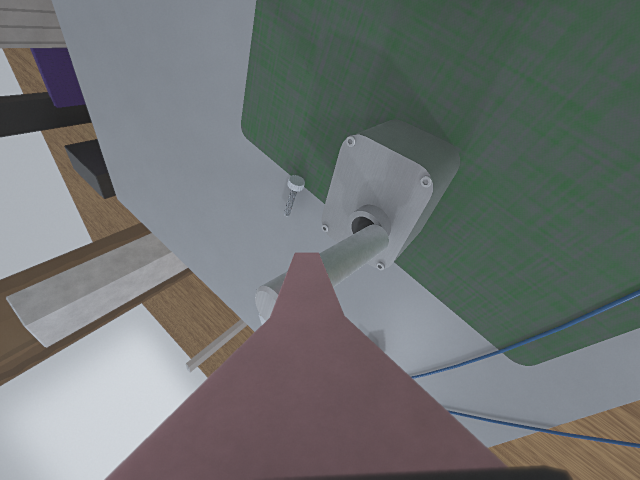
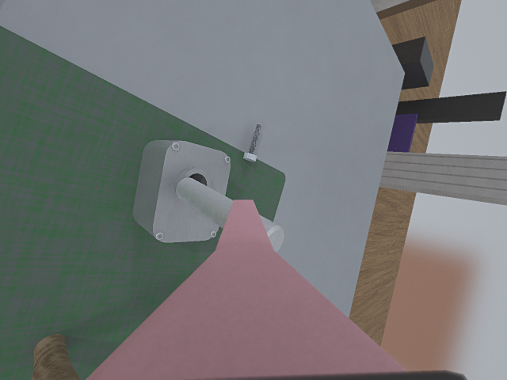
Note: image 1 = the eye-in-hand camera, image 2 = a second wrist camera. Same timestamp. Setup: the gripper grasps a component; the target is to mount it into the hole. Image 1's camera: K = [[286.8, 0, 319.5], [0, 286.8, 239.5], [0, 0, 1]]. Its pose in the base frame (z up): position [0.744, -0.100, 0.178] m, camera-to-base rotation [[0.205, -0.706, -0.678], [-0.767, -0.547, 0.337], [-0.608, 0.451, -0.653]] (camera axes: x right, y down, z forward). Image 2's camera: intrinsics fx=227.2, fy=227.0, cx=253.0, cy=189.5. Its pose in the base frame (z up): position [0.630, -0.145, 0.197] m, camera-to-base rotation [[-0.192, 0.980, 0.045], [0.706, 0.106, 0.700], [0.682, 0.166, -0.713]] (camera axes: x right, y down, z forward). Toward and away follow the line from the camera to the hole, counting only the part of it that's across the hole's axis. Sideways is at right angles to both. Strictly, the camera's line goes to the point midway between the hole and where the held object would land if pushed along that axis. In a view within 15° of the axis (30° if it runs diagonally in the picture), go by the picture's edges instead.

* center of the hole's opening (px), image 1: (364, 230)
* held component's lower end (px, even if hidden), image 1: (376, 237)
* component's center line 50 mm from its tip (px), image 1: (320, 273)
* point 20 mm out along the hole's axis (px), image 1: (344, 246)
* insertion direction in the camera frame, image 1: [0.61, -0.45, 0.65]
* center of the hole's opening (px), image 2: (196, 185)
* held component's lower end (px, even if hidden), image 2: (185, 188)
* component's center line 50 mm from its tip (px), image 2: (232, 216)
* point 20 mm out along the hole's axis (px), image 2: (211, 190)
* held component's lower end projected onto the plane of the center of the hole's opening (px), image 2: (184, 187)
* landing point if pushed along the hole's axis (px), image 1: (378, 235)
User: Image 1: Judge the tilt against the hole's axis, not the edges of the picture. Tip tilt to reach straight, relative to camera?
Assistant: 6.7° toward the camera.
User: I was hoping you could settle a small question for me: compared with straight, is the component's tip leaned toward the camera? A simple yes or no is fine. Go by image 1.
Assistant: No
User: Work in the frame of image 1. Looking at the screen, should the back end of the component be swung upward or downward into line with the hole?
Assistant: downward
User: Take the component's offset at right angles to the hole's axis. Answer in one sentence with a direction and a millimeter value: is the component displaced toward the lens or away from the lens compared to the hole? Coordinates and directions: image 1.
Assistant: It is displaced 5.2 mm toward the lens.
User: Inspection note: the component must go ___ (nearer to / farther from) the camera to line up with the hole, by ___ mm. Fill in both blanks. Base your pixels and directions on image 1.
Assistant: Farther from, 5.2 mm
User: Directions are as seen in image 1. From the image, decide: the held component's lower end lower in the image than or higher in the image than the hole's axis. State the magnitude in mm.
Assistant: lower, 7.6 mm
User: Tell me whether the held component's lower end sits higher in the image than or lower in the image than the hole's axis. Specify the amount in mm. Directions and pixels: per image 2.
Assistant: lower, 3.9 mm
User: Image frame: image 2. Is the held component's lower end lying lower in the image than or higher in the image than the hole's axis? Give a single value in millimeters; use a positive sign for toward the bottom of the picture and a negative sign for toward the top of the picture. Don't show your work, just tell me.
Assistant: +3.9
